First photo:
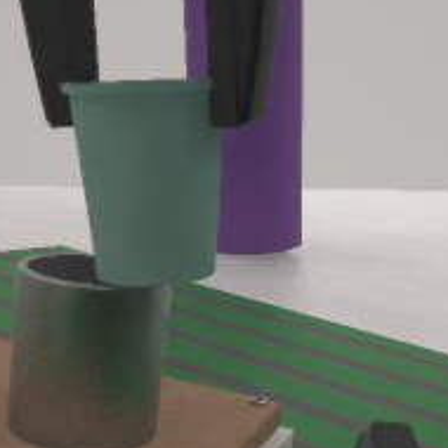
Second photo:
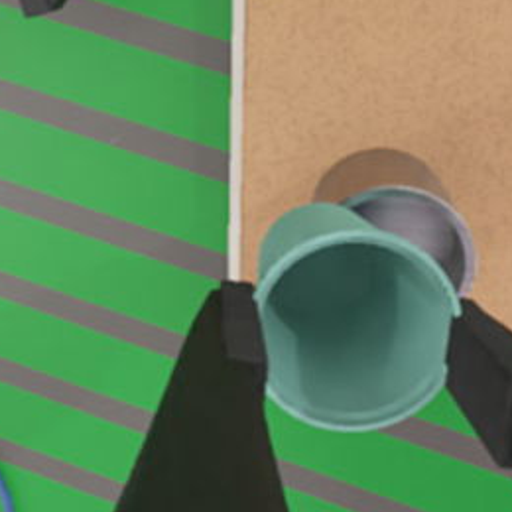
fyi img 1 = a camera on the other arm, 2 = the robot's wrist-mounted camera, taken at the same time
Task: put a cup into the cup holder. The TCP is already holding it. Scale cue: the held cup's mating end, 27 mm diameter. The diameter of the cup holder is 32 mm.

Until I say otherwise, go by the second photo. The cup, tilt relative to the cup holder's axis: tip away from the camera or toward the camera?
Away

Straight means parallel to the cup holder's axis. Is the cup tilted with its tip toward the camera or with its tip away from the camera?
It's tilted 2° with its tip away from the camera.

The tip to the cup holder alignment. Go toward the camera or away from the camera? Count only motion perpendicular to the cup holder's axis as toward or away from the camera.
Away
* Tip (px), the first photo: (156, 273)
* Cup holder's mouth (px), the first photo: (95, 269)
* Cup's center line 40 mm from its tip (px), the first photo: (147, 93)
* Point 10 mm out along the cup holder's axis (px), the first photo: (99, 227)
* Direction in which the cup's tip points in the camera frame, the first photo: [0.03, 0.96, 0.27]
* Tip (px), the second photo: (318, 261)
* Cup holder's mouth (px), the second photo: (390, 264)
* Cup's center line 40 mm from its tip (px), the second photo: (350, 327)
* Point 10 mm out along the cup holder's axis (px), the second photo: (394, 281)
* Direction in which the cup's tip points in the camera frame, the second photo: [0.06, -0.22, 0.97]
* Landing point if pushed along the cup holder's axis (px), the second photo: (318, 257)
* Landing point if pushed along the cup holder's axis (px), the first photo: (155, 282)

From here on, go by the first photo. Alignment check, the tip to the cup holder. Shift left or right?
Left
